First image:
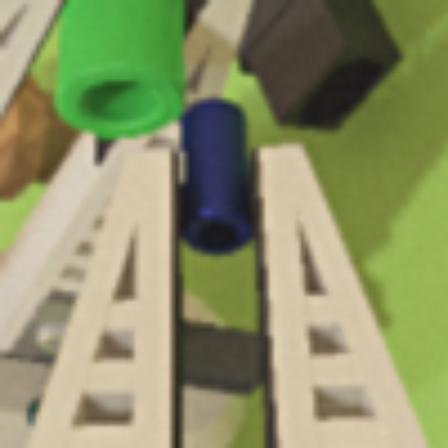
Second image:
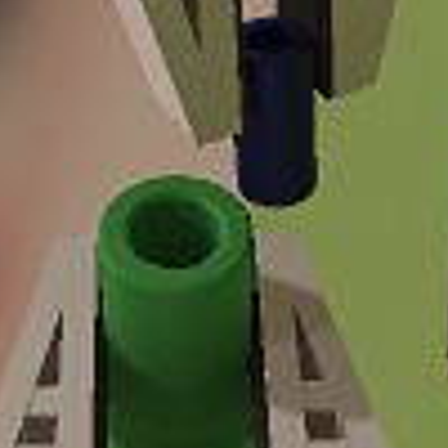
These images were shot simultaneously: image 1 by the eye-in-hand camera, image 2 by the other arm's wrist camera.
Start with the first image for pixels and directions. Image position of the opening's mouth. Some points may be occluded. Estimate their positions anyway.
x=120, y=105
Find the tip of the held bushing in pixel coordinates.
x=213, y=120
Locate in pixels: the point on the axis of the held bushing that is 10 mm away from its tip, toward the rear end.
x=216, y=199
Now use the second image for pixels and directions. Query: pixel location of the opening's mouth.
x=175, y=229
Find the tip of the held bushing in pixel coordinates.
x=277, y=182
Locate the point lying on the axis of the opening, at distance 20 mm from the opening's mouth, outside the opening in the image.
x=170, y=46
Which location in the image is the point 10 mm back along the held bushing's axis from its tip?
x=271, y=83
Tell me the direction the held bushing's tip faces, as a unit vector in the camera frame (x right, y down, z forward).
[0.10, 0.81, 0.58]
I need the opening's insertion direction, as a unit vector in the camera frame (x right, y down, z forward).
[0.04, 0.72, 0.69]
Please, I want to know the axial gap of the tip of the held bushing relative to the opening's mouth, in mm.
1.8 mm
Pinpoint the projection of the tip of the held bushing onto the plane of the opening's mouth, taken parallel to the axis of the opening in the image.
x=276, y=196
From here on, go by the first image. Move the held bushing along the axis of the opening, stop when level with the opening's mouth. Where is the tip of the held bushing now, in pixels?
x=213, y=105
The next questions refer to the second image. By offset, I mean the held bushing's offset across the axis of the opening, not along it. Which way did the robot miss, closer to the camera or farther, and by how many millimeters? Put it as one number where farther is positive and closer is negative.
+3.7 mm
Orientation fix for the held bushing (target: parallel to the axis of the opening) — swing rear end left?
no
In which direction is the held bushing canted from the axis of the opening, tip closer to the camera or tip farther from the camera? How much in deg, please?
closer, 8°
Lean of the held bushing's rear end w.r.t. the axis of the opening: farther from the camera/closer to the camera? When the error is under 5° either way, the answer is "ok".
farther
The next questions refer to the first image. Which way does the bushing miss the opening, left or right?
right
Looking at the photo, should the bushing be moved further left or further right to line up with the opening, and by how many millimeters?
Further left, 9.1 mm
